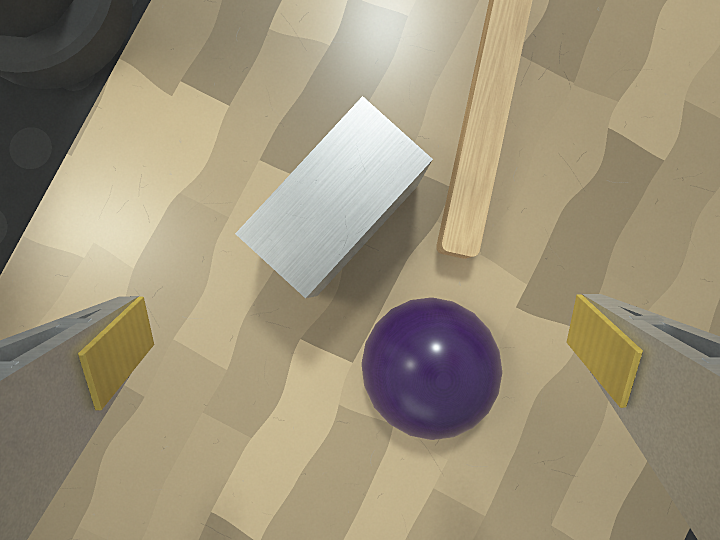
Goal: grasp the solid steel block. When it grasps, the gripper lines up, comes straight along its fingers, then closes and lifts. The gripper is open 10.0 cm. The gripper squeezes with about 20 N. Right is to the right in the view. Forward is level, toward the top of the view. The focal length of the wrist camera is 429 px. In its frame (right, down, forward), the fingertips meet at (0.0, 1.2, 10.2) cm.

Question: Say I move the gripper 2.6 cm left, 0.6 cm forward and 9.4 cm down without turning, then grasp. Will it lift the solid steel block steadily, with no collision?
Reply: No

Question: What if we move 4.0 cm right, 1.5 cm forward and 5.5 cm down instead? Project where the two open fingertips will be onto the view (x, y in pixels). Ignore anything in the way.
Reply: (332, 269) and (605, 267)

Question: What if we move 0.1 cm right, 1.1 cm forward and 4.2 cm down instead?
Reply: (215, 277) and (512, 276)

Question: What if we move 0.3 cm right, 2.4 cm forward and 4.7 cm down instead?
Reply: (224, 241) and (511, 240)

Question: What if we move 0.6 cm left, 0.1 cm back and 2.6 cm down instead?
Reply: (170, 318) and (506, 316)
